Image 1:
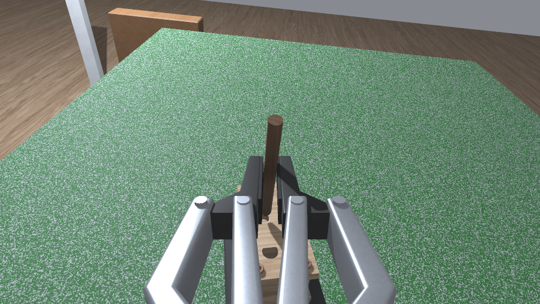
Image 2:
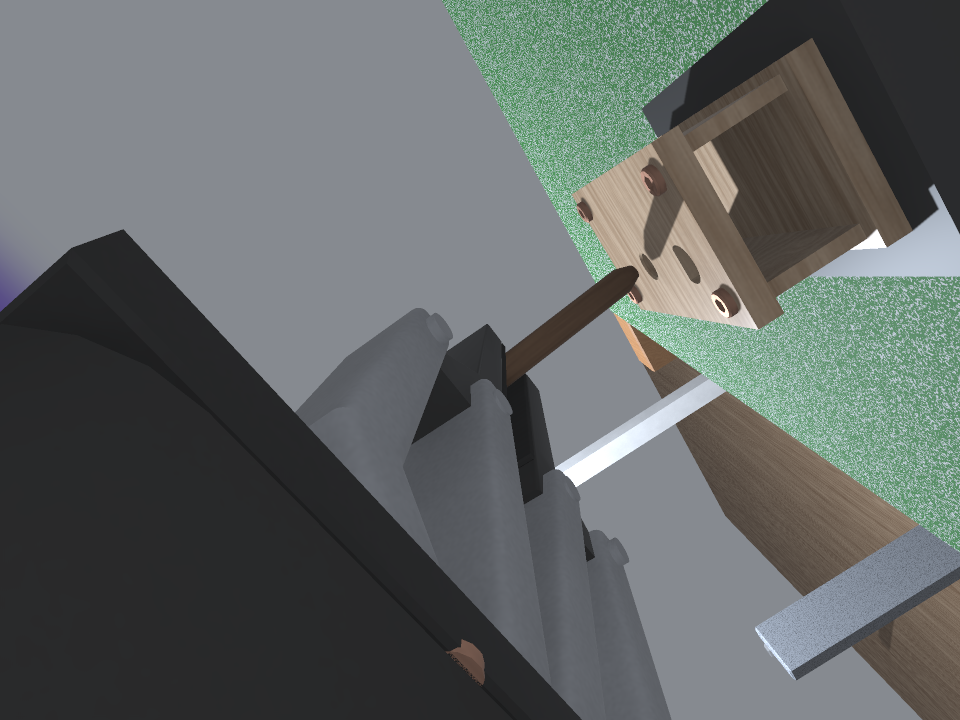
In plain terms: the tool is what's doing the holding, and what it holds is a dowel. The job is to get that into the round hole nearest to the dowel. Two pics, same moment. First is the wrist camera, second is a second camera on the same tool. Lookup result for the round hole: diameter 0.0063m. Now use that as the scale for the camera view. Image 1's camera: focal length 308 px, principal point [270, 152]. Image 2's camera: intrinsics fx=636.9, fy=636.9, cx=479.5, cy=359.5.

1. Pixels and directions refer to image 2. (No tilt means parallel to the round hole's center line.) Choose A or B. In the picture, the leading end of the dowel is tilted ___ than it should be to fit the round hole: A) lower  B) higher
B

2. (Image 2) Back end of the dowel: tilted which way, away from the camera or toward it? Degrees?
Toward the camera, 10.8°

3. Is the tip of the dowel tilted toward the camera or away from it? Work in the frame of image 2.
away

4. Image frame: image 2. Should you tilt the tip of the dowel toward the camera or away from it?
toward

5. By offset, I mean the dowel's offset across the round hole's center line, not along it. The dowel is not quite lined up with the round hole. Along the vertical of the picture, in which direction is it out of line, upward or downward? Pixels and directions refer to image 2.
Upward

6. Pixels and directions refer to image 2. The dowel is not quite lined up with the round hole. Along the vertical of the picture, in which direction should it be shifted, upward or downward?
Downward
